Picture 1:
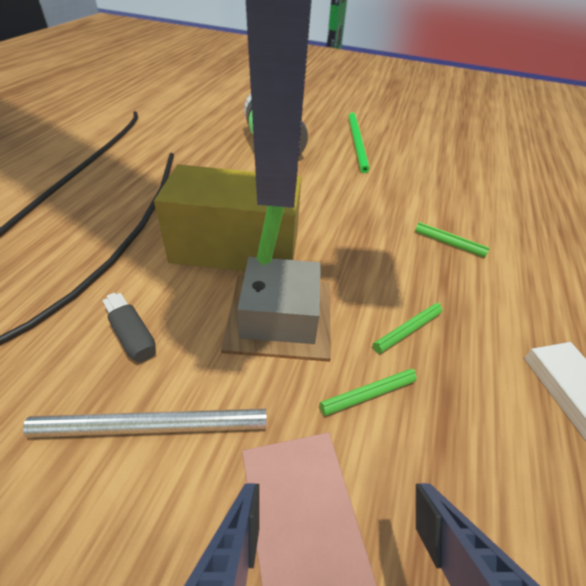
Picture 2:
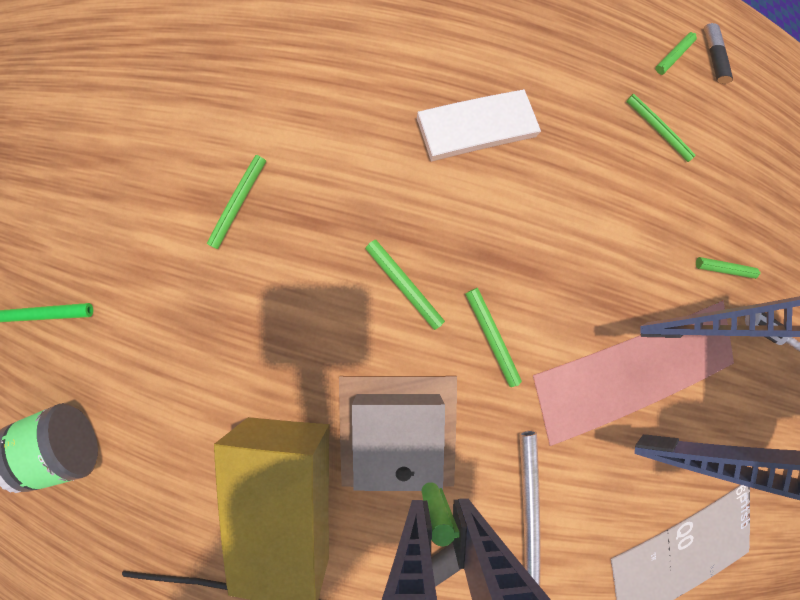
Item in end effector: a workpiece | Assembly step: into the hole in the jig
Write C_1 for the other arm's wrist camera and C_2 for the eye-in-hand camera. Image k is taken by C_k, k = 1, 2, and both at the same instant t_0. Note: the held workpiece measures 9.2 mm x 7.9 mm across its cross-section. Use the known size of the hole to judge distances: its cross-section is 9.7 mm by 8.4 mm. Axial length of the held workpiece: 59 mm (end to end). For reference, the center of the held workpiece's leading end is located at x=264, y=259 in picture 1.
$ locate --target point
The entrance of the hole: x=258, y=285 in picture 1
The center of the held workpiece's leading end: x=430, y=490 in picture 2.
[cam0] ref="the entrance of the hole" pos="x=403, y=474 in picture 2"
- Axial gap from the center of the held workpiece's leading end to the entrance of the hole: 31 mm
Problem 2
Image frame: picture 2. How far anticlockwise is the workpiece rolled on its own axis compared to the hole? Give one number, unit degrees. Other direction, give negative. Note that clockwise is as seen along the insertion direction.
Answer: 0
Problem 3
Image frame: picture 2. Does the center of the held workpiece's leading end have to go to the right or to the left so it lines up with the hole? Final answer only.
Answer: Left
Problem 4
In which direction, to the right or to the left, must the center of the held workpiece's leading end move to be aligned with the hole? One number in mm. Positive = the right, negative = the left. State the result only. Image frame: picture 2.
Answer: -12
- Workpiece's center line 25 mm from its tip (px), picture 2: x=434, y=506
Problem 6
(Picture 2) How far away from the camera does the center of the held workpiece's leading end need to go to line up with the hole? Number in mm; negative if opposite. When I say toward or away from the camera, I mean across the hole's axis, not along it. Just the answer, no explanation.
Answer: +3
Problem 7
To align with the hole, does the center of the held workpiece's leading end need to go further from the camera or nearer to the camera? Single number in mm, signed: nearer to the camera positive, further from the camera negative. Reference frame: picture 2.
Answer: -3
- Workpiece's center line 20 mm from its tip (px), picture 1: x=270, y=229
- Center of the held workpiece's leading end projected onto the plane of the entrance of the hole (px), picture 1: x=264, y=299
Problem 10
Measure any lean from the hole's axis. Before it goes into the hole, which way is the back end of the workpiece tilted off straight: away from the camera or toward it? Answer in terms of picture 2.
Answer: The back end is tilted 10° toward the camera.
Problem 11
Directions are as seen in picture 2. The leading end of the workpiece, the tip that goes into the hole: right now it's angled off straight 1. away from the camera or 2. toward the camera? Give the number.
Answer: 1
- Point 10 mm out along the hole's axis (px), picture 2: x=404, y=481
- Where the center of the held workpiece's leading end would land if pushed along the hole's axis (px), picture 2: x=425, y=465
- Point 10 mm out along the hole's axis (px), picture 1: x=258, y=273
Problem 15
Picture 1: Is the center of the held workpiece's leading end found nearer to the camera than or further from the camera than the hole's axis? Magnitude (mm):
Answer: Nearer, 12 mm
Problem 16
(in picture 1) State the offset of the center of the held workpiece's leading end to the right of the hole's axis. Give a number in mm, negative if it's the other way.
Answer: +3
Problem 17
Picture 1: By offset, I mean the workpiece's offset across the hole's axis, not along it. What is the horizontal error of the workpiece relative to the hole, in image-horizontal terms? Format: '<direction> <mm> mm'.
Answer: right 3 mm
